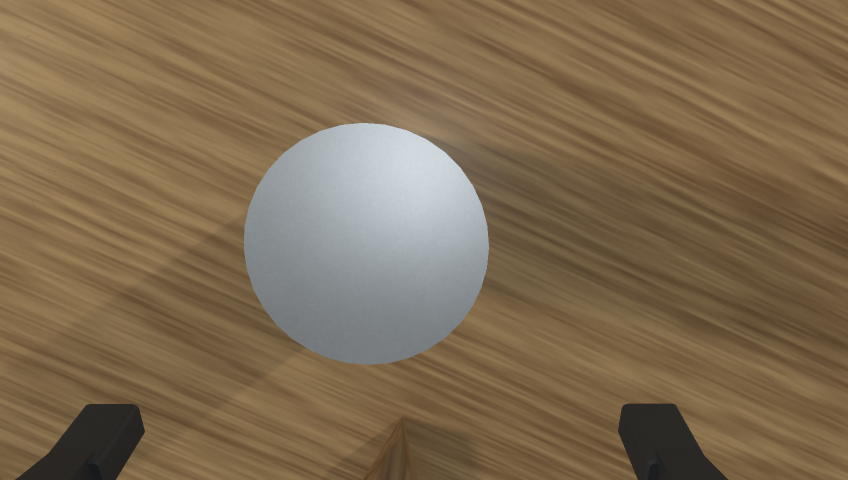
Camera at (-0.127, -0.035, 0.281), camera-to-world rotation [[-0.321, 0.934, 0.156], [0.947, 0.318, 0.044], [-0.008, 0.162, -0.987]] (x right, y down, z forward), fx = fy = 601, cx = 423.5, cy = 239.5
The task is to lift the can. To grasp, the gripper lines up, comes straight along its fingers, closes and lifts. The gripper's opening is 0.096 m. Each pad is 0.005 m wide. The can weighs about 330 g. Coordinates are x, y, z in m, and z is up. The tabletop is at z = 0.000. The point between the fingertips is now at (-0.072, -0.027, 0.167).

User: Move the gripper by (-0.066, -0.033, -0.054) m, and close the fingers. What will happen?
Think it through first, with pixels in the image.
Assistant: Open fingertips: (180, 74) and (535, 72)
Their height above the table: 0.114 m
Way in: clear.
Between the pads: nothing. They close 0.009 m to the side of it.
Answer: The fingers miss it, and close on air.
